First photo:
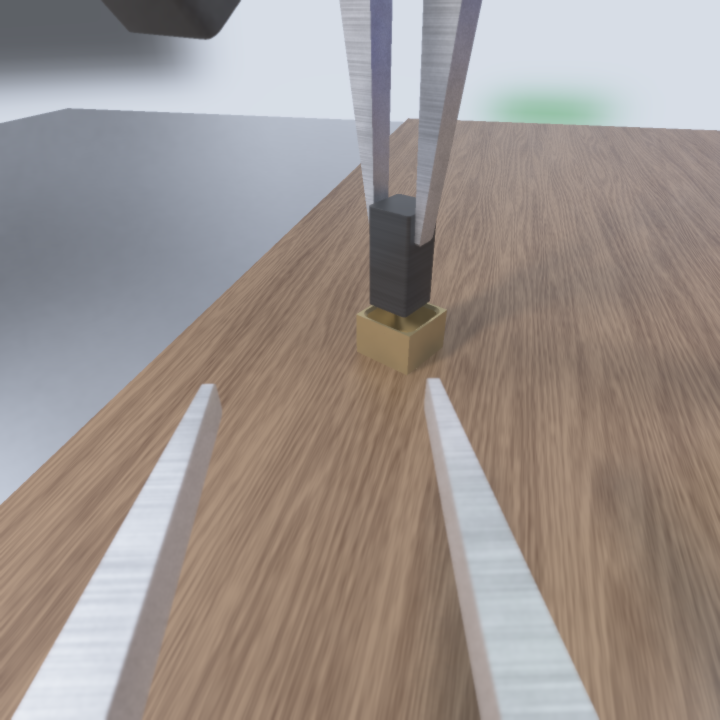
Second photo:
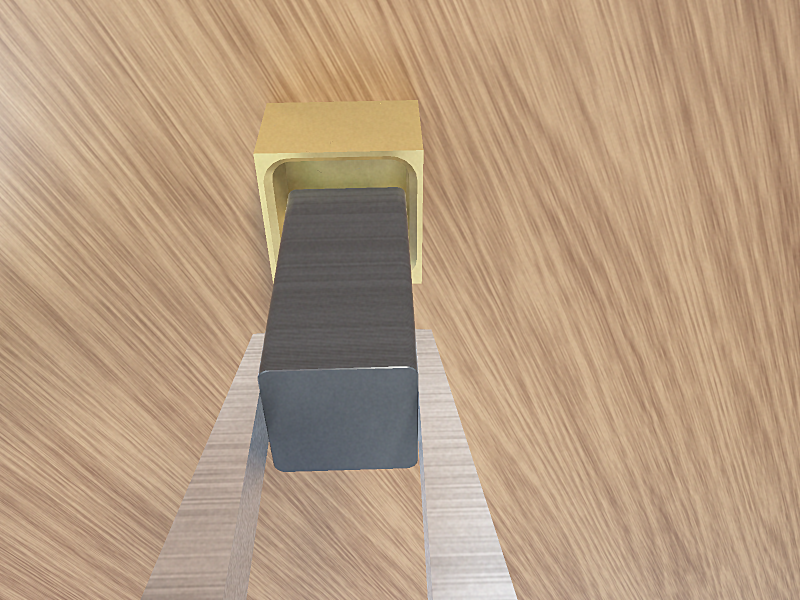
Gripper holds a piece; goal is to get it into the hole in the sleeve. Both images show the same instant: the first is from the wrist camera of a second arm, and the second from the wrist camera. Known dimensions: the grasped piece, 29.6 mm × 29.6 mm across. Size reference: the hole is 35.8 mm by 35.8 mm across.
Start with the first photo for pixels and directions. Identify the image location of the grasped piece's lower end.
(399, 302)
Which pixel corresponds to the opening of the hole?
(401, 312)
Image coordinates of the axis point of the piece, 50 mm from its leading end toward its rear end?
(402, 228)
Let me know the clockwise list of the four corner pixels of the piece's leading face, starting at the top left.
(367, 303), (395, 287), (431, 300), (404, 318)
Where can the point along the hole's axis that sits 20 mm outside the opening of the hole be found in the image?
(403, 284)
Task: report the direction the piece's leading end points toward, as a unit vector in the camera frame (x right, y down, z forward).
[0.01, 0.81, 0.58]
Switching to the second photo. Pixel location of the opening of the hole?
(343, 223)
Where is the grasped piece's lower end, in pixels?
(349, 236)
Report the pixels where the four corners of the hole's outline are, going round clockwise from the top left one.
(268, 165), (409, 162), (409, 274), (284, 277)
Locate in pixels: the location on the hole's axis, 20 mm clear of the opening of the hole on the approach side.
(340, 267)
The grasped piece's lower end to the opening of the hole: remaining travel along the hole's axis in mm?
6.9 mm
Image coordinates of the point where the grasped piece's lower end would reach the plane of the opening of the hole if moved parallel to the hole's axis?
(350, 222)
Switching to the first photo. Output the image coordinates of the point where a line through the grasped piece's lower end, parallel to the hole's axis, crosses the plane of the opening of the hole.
(399, 311)
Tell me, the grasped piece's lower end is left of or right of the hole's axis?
left
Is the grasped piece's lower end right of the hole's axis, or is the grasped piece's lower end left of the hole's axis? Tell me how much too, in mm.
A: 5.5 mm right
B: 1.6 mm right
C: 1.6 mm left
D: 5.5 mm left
C
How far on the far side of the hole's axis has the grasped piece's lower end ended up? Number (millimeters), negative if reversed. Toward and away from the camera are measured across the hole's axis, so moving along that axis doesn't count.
0.9
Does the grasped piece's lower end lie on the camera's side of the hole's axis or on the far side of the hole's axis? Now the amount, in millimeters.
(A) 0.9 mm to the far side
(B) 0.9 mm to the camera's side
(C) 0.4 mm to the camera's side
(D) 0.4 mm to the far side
A
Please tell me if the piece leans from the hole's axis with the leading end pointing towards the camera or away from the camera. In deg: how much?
0°
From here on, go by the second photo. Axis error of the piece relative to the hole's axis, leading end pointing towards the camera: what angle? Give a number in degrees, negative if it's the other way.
0
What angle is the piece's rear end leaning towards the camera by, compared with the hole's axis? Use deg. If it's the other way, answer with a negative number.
0
